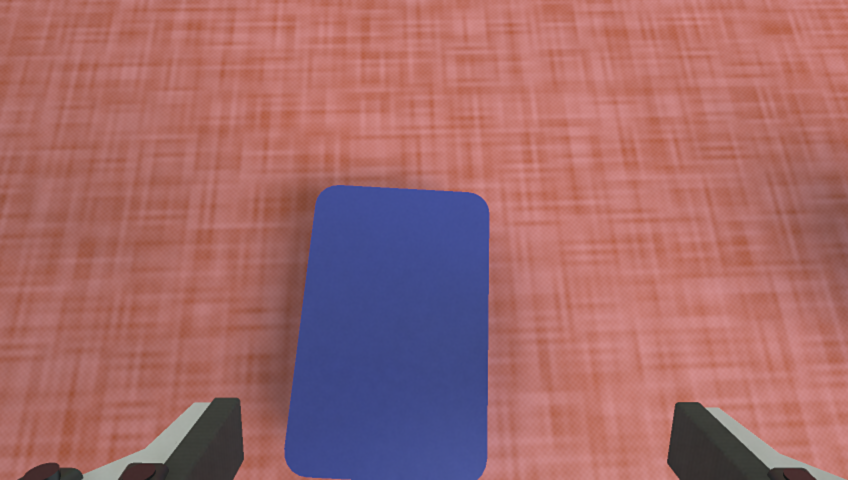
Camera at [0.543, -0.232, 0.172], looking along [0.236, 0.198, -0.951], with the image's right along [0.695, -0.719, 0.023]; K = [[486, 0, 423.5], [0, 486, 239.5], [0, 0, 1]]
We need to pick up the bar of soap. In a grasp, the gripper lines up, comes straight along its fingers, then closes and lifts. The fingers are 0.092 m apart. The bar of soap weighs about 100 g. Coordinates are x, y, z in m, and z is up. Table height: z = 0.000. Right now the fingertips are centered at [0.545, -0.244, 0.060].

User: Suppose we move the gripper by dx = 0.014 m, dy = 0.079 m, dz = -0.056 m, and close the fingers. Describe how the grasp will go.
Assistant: A finger hits the bar of soap on the way in.
